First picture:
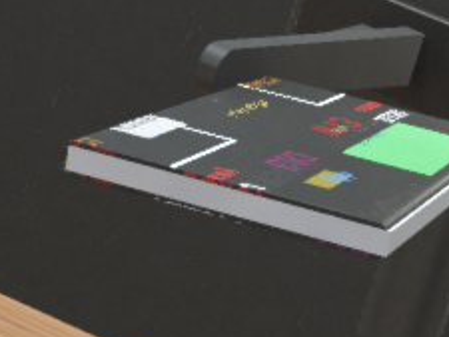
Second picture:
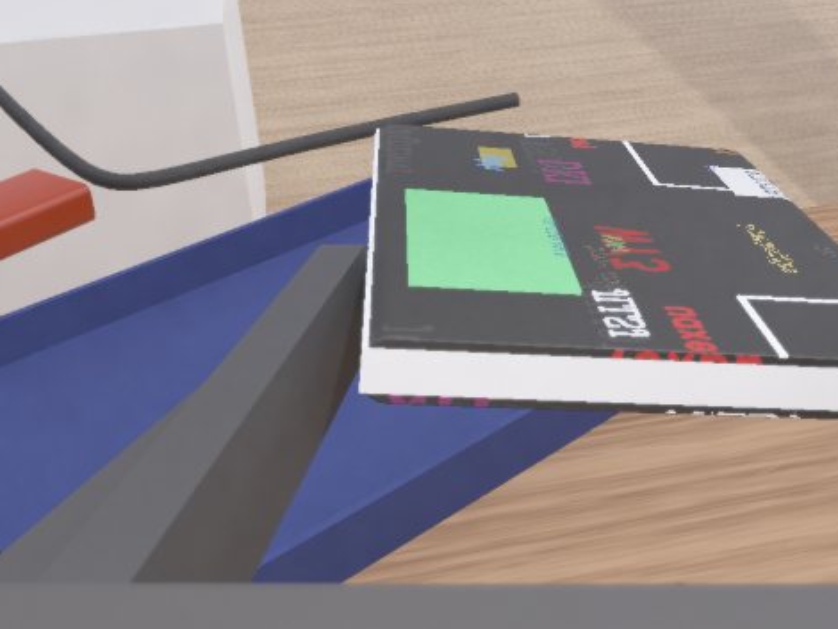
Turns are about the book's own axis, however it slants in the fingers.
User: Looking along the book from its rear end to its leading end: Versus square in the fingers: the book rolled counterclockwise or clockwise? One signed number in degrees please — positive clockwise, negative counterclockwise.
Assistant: 6.7
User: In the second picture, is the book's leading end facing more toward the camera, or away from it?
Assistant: Away
